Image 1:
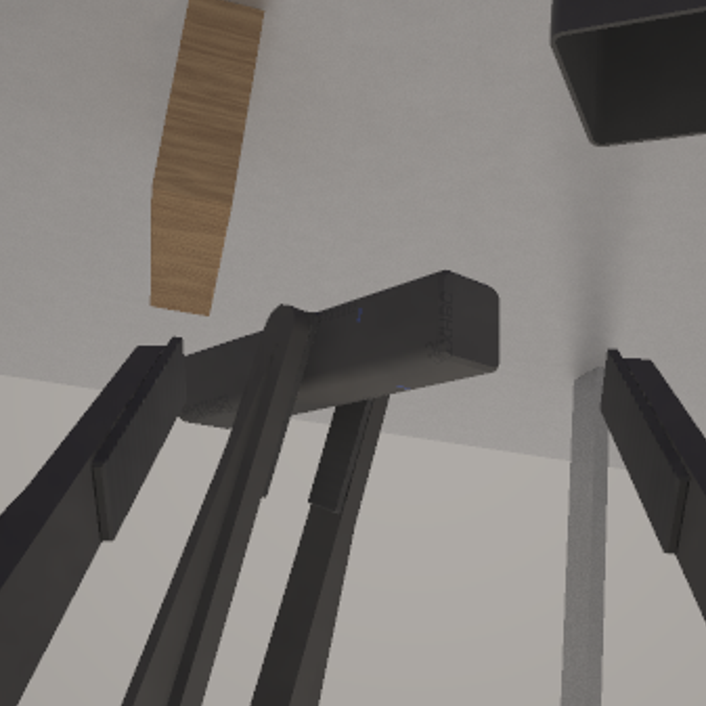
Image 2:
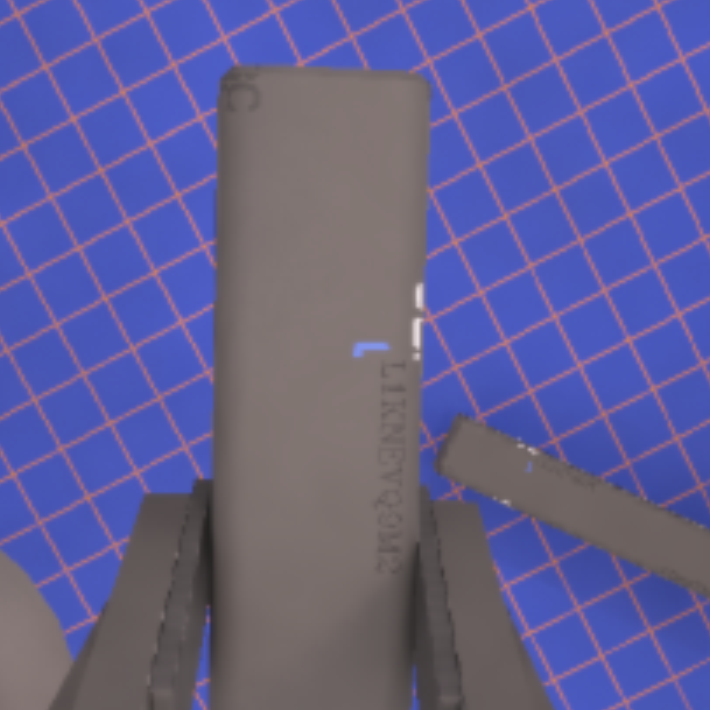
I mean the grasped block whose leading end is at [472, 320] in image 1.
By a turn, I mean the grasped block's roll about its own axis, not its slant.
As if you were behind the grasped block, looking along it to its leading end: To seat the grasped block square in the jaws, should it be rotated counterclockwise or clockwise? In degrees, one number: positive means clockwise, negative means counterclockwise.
-4.6
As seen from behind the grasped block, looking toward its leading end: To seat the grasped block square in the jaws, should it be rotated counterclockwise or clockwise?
counterclockwise
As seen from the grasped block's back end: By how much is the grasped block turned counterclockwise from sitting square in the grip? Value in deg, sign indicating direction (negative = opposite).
-4.6
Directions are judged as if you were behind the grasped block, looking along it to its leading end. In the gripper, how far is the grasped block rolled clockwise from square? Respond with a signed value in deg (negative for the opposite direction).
4.6
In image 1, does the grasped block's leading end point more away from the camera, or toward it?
toward
